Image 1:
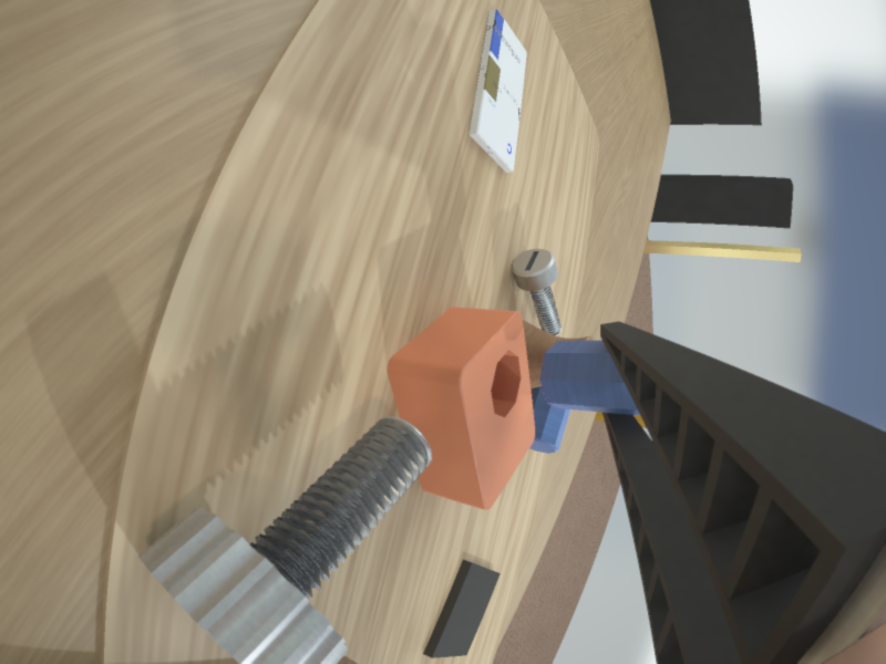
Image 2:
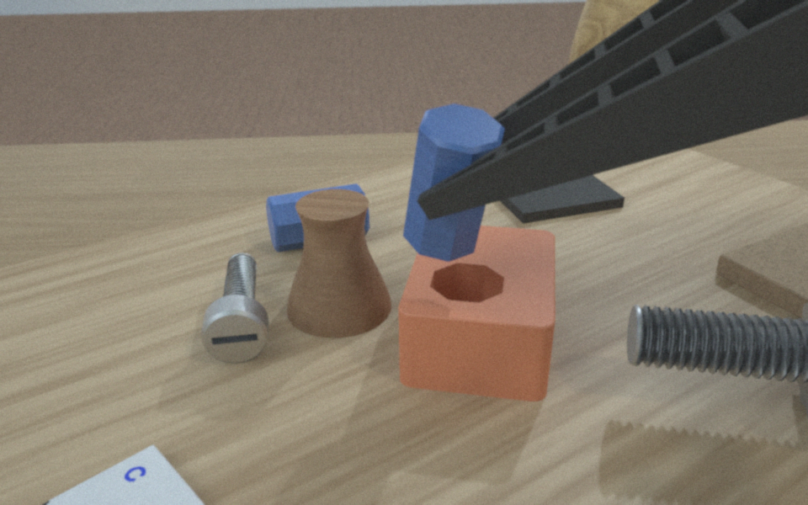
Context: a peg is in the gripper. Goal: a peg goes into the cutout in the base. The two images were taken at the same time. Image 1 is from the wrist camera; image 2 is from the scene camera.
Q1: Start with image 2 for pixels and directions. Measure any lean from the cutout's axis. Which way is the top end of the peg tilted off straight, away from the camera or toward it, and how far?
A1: Toward the camera, 13 degrees
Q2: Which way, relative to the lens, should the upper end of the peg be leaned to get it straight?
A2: Away from the lens
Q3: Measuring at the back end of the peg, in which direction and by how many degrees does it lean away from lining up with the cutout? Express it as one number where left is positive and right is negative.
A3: -8°
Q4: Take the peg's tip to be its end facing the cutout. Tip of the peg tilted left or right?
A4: Left
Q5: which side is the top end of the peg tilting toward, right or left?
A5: right
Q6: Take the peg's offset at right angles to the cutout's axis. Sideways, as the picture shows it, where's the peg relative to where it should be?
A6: Too far left
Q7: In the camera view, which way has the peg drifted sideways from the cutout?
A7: To the left
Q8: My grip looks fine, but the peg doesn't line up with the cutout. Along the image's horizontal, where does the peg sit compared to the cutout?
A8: To the left of it.
